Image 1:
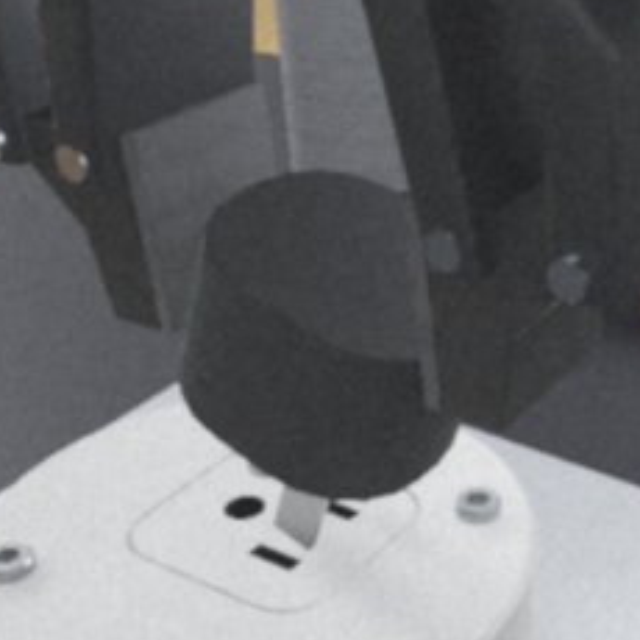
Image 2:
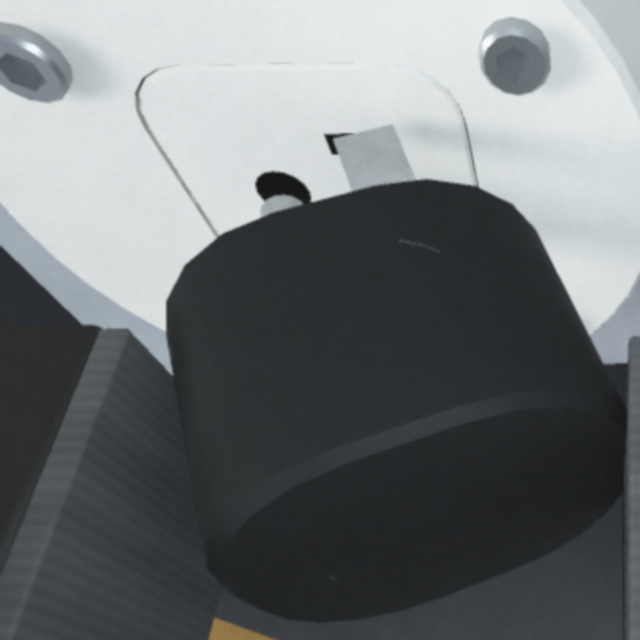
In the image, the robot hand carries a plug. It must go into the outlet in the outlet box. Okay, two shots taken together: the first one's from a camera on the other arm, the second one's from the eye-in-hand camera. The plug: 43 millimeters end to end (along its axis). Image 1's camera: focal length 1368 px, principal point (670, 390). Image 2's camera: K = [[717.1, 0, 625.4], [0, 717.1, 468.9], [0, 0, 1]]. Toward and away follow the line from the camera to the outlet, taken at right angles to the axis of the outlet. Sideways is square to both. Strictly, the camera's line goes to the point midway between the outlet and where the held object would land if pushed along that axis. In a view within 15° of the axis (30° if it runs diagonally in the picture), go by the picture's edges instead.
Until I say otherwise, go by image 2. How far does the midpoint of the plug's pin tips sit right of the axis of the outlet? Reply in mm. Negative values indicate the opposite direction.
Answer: 0.2

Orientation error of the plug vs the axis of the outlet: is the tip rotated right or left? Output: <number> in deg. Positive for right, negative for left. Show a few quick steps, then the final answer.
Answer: Tip at (336, 196)
30 mm back along its center line: (408, 406)
If it were straight, that would be at (296, 428)
The difference has a component of 104.5 px right
At about 11.41 px/mm, that's 104.5 / 11.41 = 9.2 mm
Its tail end leans asin(9.2 / 30) = 18° that way, so its tip points left
=> -18

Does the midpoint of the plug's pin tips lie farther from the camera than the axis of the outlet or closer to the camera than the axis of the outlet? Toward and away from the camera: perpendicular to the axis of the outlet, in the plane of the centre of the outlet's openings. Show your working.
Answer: Image 2: tip at (336, 196), outlet at (334, 191)
Image 1: tip at (295, 492), outlet at (276, 520)
Let g be the gap along the axis, d the offset away from image 2's camera, and s the offset to the right in image 2
s ≈ 0.2 mm
In image 2 it looks 0.5 mm out along the axis: 0.7 g + 0.71 d = 0.5
In image 1 it looks 3.5 mm out along the axis: 0.8 g - 0.21 d - 0.57 s = 3.5
Solving: g = 3.7 mm, d = -3.0 mm
=> closer

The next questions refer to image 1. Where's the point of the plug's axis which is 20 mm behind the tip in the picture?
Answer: (323, 393)

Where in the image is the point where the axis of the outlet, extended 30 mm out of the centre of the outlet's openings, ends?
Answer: (253, 338)

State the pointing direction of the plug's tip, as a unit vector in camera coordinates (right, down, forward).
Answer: [-0.36, 0.70, 0.62]

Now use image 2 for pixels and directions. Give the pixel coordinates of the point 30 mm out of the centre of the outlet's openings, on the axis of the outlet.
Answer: (296, 409)

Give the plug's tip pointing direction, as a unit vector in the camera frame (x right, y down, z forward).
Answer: [-0.39, -0.82, 0.41]

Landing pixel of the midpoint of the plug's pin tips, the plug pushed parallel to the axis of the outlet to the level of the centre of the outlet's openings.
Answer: (340, 172)

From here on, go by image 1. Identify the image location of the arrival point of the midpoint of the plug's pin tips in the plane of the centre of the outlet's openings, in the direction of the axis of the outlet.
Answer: (297, 513)
